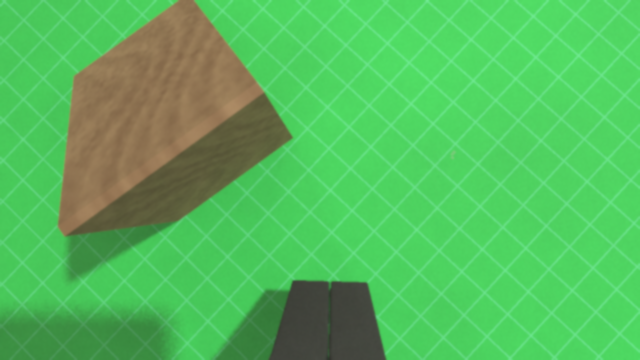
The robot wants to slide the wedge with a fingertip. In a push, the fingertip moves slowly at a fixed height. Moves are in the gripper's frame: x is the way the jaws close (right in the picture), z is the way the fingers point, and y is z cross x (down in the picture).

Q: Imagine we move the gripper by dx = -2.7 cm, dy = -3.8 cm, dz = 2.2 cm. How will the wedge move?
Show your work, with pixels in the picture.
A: The push goes from [329, 313] to [227, 137].
In the picture, it goes mostly up.
The center of mass is at [177, 116]. Projected to the push's height, it's at [187, 121].
The push's line passes right of the center of mass.
Pushing up, right of the center of mass, turns it counterclockwise.
Answer: It slides, and turns counterclockwise by about 15° (seen from above).

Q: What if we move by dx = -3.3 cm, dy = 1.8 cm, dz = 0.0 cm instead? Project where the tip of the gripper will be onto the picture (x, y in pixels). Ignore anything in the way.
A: [206, 357]

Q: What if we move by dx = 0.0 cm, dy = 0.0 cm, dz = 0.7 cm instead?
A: [329, 293]
